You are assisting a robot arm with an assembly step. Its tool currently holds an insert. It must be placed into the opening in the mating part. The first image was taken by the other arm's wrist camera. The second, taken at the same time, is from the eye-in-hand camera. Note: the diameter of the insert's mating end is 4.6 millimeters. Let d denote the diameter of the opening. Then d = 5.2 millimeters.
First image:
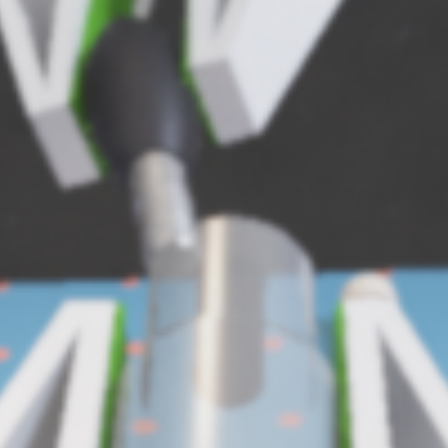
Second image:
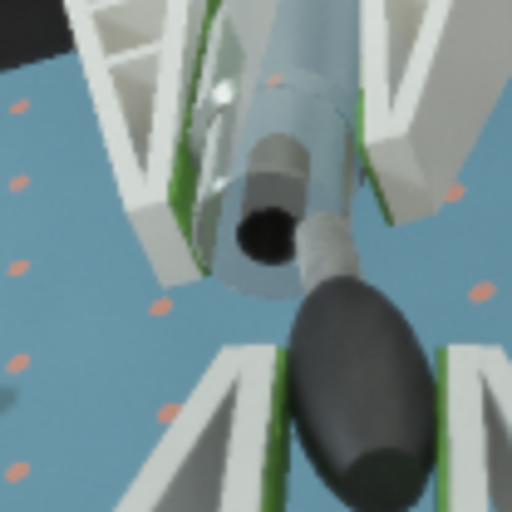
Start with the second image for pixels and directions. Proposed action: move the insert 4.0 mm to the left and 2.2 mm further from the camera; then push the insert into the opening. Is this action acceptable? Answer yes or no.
No. Swing the insert's tail end 8 deg to the left and 6 deg further from the camera, pivoting on its tip. Then make that move, and guide it straight in.
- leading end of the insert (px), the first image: (174, 261)
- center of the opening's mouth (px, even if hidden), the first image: (231, 281)
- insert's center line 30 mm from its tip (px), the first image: (132, 63)
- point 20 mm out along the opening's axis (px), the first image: (235, 142)
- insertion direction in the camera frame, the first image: [-0.01, 0.59, -0.81]
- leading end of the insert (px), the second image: (322, 233)
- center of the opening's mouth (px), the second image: (271, 236)
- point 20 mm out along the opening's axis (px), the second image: (253, 388)
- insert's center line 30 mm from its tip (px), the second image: (374, 446)
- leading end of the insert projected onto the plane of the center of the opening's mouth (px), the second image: (323, 218)
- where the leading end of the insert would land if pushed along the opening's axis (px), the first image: (173, 278)
